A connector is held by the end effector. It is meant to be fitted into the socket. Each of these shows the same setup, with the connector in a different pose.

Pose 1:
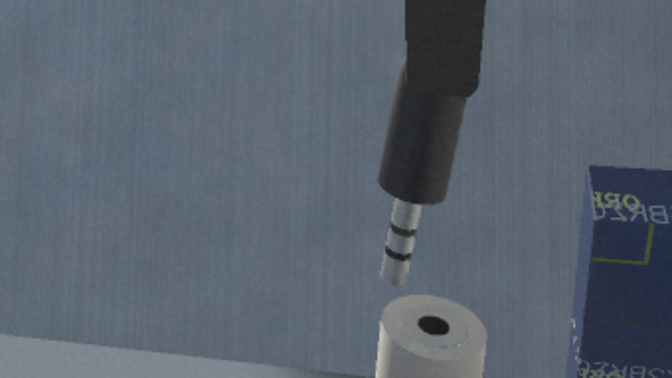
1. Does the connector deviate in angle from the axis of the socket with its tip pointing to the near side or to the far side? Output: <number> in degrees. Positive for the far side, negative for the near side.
1

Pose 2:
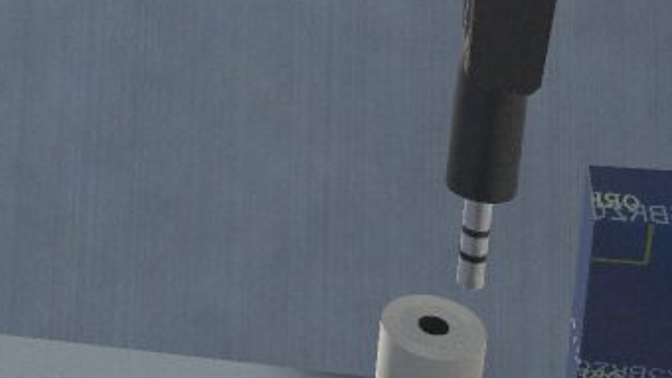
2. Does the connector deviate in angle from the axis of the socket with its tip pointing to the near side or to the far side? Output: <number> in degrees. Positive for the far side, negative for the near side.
0

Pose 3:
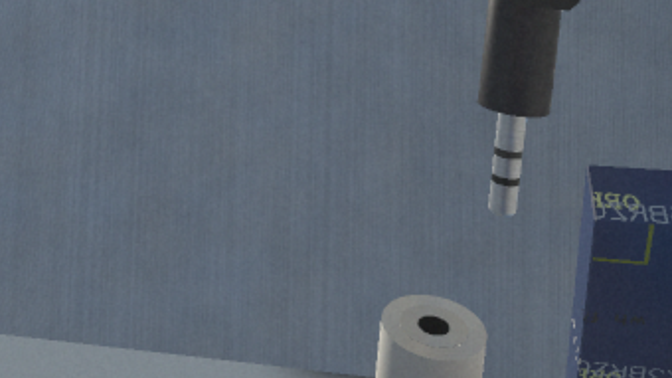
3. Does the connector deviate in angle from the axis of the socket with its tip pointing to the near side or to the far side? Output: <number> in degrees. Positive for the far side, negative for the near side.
-7

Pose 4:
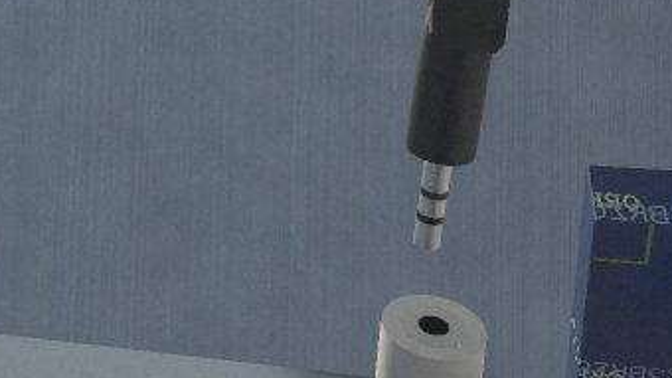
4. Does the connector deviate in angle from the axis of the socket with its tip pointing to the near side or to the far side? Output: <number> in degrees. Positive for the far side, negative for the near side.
1
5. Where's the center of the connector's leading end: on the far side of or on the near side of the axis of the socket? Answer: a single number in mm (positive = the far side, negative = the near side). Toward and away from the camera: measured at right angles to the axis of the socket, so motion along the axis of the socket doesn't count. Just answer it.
0.3

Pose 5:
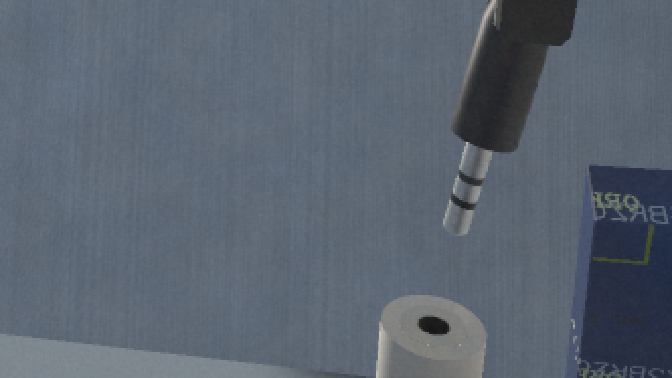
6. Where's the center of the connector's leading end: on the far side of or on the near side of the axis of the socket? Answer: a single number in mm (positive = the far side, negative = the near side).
3.7

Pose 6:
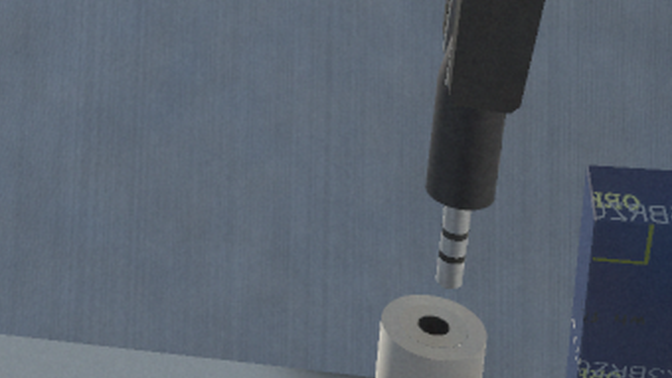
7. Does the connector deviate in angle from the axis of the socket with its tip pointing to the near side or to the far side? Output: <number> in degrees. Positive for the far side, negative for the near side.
4
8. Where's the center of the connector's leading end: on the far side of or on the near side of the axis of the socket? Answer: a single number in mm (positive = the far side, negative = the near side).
3.0

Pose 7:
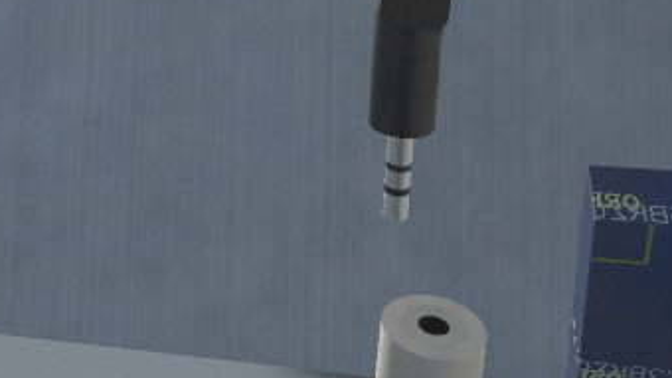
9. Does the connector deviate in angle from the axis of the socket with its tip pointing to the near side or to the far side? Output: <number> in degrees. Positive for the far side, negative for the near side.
1
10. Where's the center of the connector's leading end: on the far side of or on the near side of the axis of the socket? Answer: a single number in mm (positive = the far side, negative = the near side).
5.8

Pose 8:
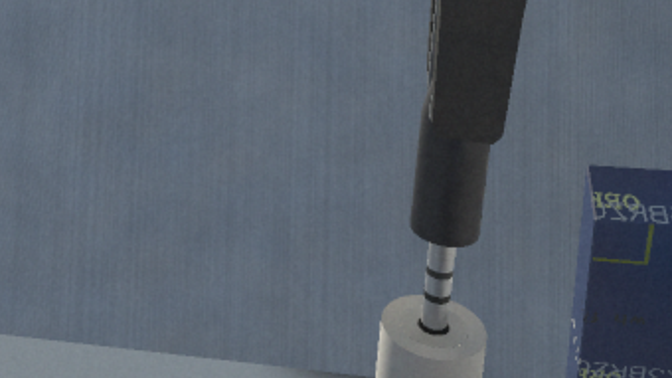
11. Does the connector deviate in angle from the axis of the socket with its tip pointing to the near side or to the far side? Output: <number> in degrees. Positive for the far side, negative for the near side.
0
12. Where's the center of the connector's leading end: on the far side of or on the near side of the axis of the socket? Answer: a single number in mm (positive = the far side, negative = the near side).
0.0
